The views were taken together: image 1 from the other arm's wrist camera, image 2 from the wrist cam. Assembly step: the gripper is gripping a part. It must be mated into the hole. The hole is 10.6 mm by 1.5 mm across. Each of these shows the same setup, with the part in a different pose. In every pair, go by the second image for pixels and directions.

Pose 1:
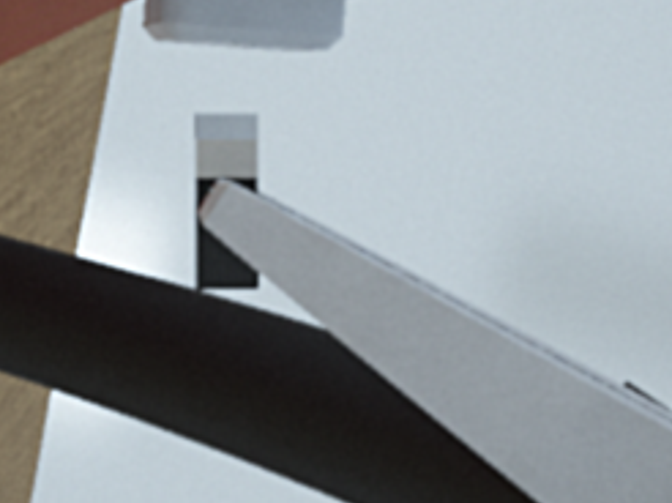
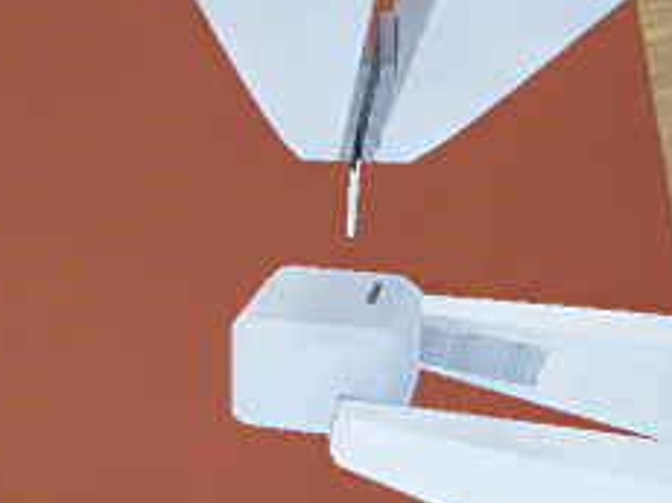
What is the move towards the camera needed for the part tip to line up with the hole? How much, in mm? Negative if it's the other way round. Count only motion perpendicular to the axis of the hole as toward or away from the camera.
-1.2
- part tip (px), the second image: (352, 225)
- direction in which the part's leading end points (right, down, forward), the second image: [-0.02, 0.92, 0.38]

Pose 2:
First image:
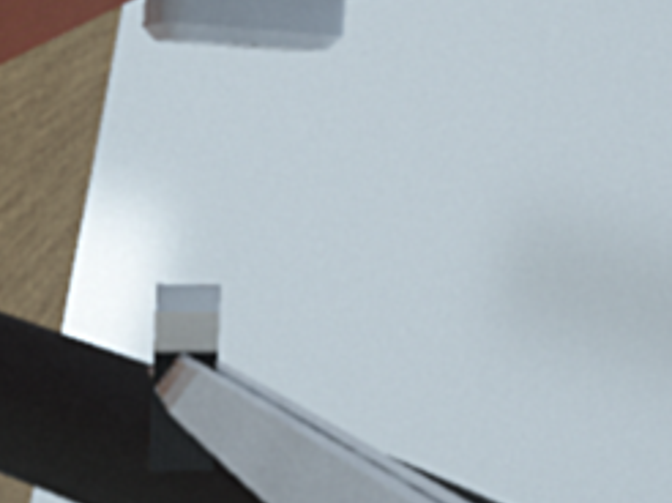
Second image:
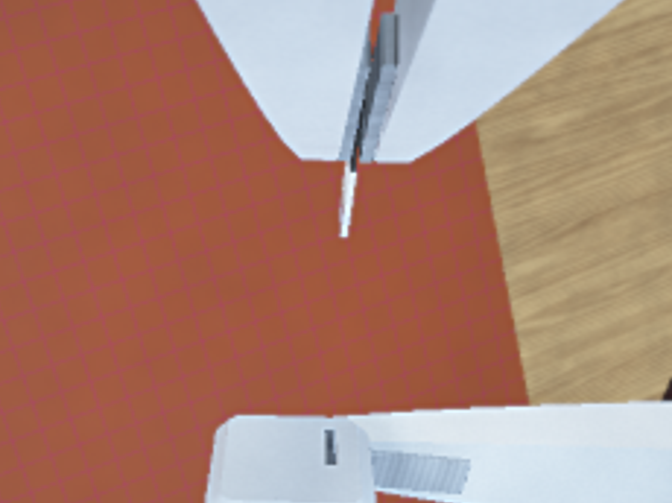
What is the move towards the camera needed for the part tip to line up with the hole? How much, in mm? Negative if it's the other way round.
3.3
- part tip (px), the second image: (342, 224)
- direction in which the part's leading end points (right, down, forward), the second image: [-0.11, 0.92, 0.39]

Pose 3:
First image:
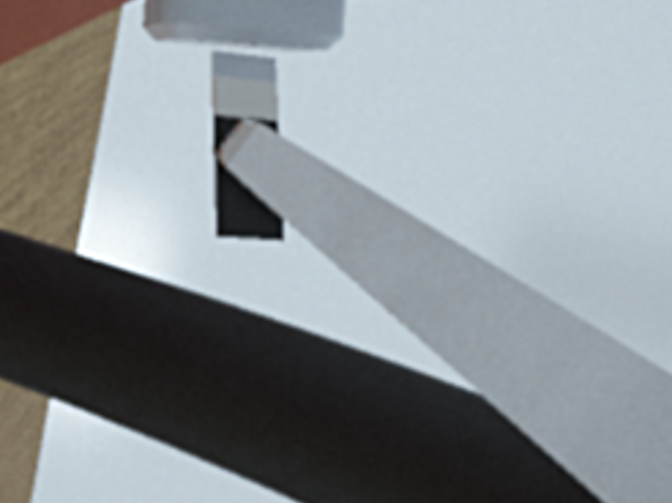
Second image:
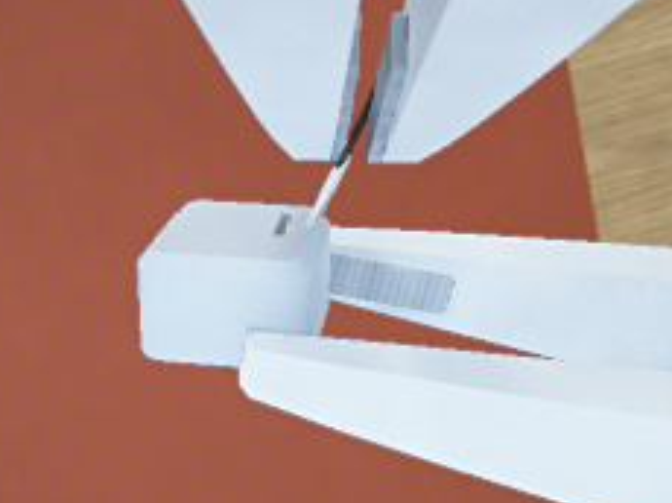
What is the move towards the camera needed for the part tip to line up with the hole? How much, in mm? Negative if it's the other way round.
-2.3
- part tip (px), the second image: (315, 218)
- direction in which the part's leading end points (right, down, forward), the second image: [-0.40, 0.83, 0.39]

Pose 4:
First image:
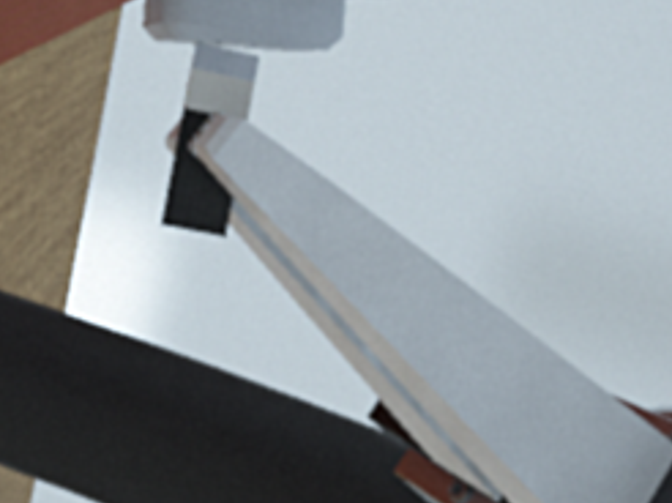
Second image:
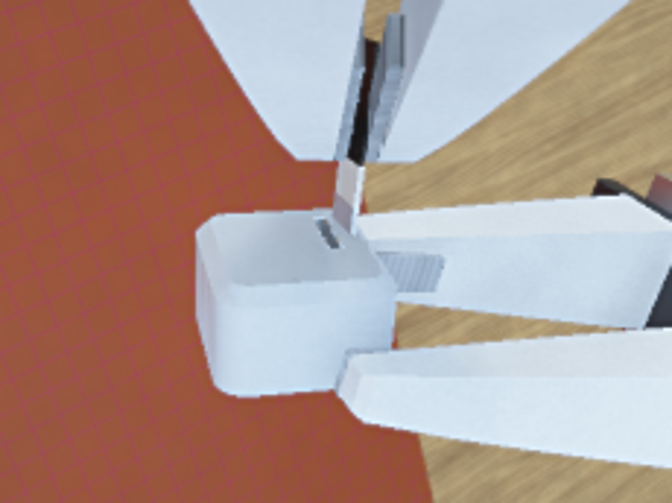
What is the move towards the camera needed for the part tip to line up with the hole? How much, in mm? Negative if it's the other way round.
0.9
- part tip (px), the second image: (343, 225)
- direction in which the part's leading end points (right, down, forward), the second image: [-0.11, 0.95, 0.28]

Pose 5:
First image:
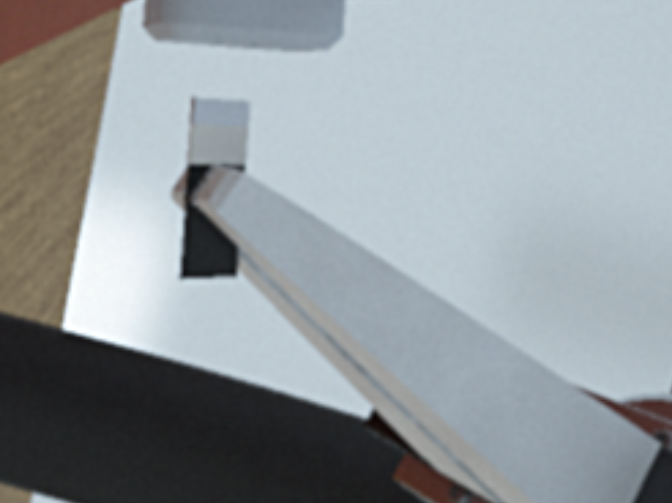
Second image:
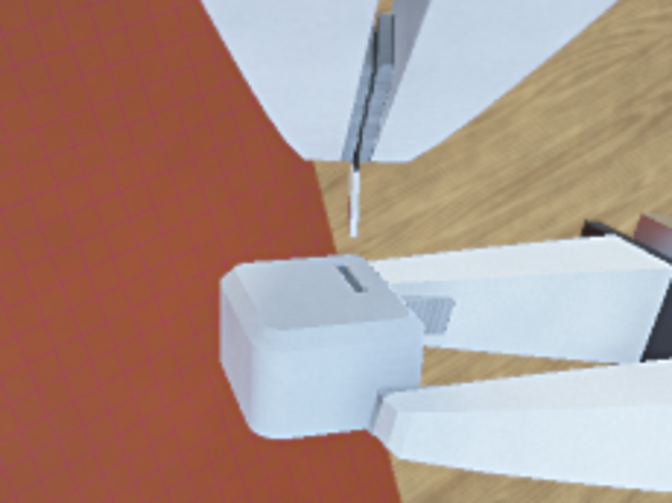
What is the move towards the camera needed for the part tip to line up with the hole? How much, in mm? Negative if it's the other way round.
-0.1
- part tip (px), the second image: (351, 225)
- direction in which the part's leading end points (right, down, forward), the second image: [-0.02, 0.92, 0.38]
